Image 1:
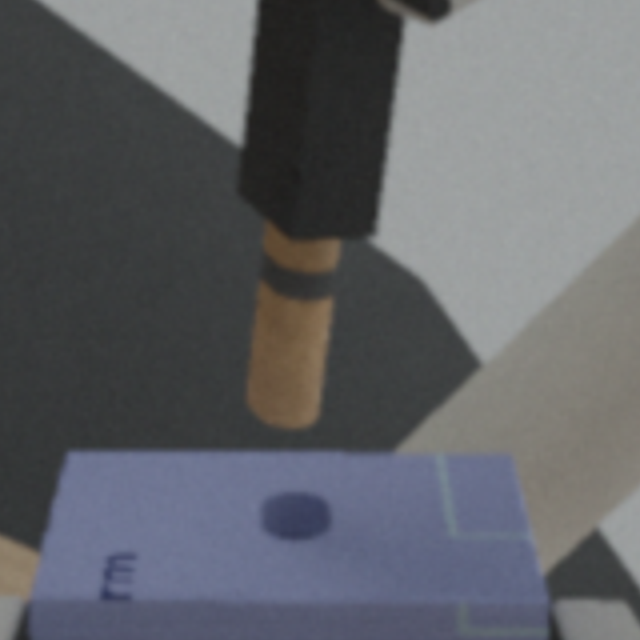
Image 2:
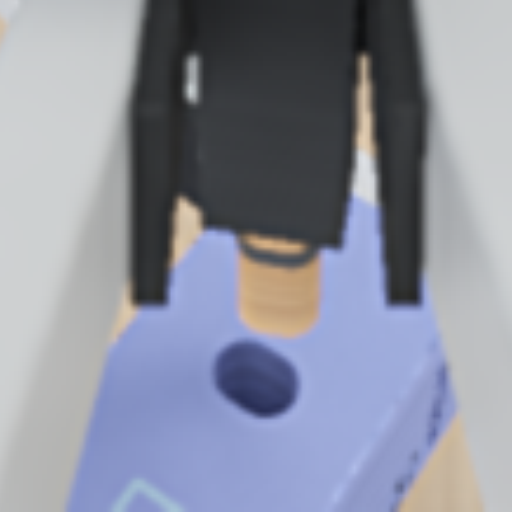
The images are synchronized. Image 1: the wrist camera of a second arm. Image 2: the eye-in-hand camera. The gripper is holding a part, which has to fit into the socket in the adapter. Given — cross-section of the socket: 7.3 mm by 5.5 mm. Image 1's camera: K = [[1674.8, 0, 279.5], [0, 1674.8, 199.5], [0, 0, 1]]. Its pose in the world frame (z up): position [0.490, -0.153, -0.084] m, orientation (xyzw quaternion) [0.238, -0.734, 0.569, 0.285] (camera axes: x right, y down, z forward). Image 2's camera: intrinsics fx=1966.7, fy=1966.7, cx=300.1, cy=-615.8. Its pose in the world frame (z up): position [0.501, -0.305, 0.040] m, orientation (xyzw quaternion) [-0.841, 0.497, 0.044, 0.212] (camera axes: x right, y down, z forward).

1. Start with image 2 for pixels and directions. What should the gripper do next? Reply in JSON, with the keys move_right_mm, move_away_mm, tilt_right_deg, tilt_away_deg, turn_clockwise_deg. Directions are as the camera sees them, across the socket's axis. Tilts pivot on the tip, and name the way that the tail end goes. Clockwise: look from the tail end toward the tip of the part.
{"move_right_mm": -1.4, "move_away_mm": -0.5, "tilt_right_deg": 2, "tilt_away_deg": 6, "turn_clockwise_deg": 24}

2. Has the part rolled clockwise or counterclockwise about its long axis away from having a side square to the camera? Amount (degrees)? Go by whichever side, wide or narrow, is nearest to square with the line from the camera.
Clockwise, 10 degrees

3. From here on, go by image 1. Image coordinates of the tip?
(281, 409)

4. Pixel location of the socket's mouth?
(295, 515)

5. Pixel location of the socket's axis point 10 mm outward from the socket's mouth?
(296, 399)

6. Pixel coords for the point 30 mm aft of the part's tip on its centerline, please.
(327, 24)

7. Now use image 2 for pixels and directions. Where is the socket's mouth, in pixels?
(256, 378)

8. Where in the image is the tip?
(278, 307)

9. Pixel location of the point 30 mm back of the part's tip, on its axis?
(280, 81)

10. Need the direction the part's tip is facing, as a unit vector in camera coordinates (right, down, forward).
[-0.01, 0.80, 0.61]

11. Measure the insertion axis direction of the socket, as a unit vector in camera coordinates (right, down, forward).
[-0.05, 0.85, 0.52]

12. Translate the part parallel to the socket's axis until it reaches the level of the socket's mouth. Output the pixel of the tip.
(274, 373)

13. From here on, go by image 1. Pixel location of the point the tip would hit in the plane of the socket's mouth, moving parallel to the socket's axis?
(281, 509)
